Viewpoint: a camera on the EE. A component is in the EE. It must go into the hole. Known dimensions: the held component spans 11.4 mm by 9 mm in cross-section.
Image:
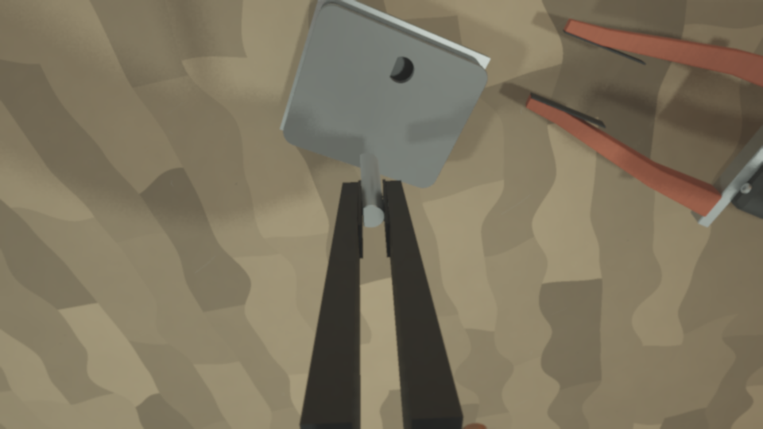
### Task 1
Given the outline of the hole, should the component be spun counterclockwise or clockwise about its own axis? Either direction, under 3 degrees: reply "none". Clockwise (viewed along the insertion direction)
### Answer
clockwise
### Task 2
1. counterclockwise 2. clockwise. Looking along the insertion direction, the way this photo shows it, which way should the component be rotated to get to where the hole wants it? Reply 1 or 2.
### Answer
2
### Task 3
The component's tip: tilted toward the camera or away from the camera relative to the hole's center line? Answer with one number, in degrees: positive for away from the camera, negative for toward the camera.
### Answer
-3
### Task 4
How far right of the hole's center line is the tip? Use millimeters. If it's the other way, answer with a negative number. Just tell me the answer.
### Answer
-22
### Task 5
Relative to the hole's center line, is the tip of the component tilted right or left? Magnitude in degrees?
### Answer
left, 1 degree
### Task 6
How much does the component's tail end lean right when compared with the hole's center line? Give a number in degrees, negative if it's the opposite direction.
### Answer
1
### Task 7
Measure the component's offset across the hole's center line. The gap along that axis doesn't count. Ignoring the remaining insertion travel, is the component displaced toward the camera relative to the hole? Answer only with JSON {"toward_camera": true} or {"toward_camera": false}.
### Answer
{"toward_camera": false}
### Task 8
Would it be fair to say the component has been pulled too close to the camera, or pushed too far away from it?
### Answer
pushed
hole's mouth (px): (401,70)
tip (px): (366,162)
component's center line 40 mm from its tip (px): (370,209)
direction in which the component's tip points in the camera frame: [-0.06, -0.58, 0.81]
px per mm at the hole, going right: 2.1
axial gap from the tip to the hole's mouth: 23 mm
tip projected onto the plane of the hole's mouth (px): (366,143)
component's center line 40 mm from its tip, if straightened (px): (367,205)
